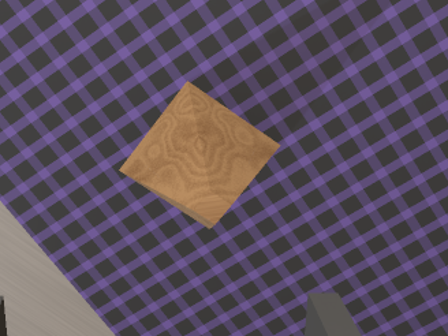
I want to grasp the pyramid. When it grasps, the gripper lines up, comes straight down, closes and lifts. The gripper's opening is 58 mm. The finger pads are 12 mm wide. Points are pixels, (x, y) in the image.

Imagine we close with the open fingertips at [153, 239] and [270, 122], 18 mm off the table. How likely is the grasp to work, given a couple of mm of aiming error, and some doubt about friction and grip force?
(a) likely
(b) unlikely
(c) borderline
a
